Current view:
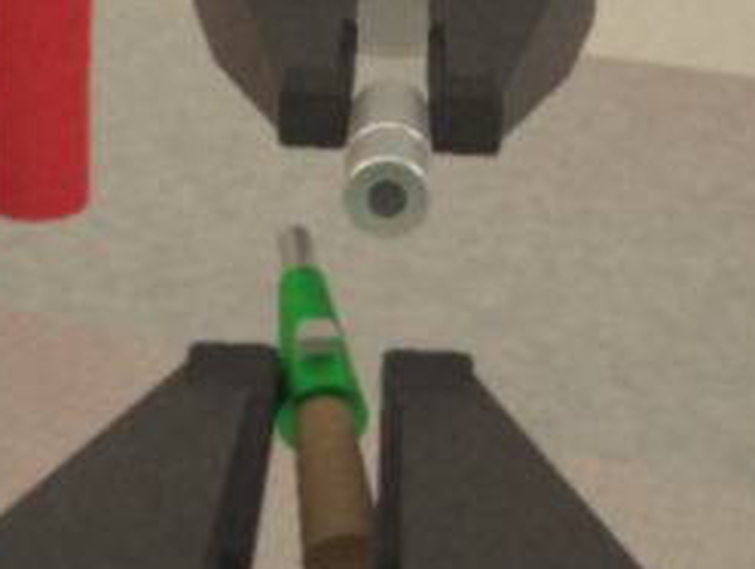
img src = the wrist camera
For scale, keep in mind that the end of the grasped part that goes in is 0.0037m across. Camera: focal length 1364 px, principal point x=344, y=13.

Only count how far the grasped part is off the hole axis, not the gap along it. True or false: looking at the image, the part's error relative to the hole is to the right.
False

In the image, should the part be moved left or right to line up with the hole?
Right

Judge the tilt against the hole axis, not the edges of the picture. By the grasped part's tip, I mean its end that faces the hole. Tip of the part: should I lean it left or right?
Right.

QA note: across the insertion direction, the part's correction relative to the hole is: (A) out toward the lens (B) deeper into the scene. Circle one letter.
A

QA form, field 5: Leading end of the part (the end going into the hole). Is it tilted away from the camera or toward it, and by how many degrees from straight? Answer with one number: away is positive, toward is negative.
-9°
